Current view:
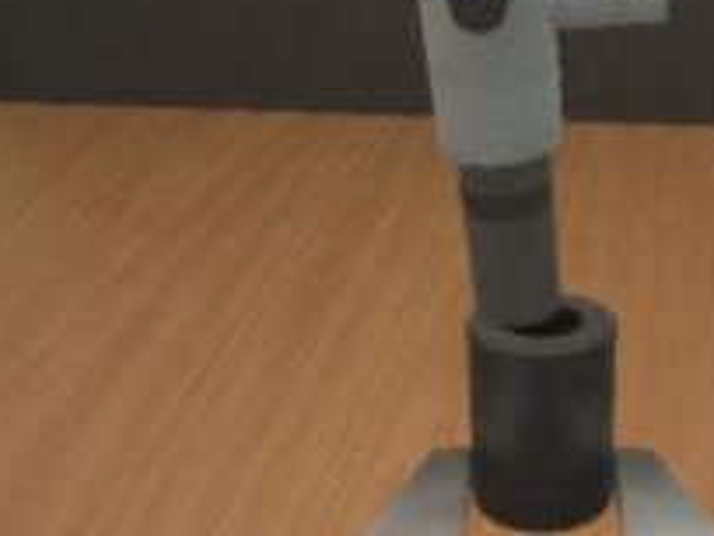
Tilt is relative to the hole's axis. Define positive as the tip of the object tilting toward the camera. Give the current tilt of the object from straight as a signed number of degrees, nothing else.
-8
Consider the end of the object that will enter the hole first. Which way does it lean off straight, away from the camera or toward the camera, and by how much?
Away from the camera, 8°
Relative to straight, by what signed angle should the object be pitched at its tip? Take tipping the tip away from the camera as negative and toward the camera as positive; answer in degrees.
+8°
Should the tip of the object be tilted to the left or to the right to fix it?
The tip should be tilted to the left.
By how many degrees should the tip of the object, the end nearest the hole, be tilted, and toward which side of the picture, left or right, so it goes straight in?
4° to the left
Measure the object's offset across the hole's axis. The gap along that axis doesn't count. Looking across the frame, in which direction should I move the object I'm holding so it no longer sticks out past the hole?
To the right.
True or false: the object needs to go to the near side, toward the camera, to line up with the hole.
False
